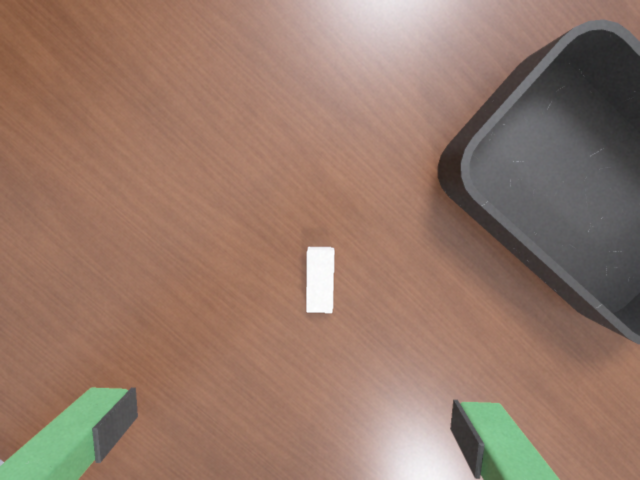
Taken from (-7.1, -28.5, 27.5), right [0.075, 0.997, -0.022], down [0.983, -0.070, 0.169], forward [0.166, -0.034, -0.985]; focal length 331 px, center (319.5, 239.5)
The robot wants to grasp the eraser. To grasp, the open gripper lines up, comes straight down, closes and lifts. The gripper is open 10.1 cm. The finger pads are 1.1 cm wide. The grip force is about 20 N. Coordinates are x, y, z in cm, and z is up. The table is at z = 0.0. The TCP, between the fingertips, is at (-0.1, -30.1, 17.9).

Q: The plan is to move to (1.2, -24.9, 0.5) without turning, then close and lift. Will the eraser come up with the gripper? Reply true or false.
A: false

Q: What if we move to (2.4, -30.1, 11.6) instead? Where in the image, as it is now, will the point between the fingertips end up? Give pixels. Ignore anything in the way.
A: (309, 371)

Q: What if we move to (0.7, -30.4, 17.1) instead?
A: (288, 413)

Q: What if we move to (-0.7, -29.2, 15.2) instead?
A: (321, 347)

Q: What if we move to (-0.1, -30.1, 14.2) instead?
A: (301, 350)
